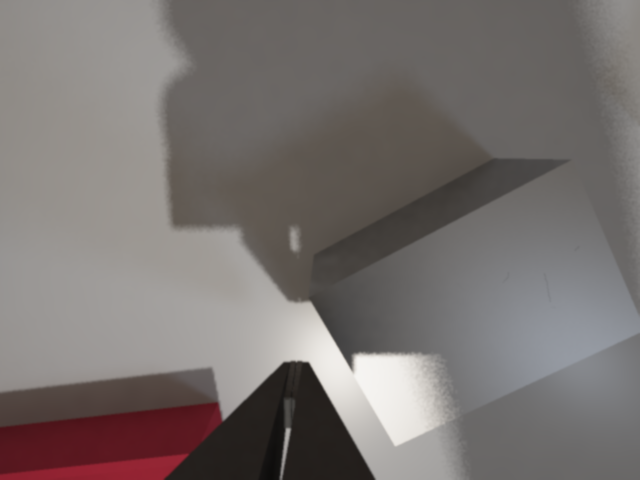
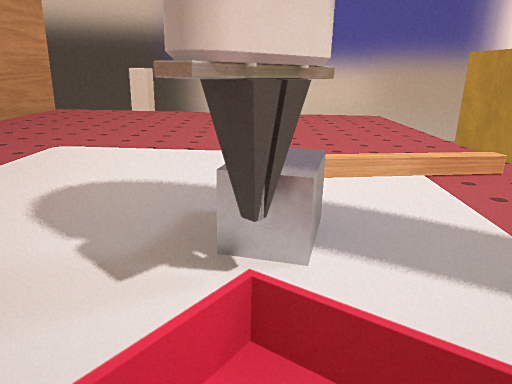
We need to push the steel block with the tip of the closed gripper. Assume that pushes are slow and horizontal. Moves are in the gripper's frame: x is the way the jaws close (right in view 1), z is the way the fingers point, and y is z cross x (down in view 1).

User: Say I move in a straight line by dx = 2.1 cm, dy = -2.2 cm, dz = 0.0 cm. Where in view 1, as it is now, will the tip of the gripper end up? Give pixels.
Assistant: [360, 310]

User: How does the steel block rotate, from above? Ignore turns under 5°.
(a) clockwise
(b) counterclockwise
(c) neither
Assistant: a

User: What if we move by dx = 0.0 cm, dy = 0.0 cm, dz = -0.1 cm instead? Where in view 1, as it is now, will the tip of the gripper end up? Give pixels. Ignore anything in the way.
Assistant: [296, 375]

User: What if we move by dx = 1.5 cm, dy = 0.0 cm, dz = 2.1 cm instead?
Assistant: [341, 345]

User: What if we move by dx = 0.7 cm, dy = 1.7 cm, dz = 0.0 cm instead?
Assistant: [319, 420]

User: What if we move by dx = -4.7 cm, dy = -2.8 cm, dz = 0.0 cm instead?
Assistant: [148, 292]

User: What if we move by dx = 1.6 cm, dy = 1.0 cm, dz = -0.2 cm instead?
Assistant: [344, 404]

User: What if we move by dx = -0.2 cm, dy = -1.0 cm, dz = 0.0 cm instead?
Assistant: [290, 344]
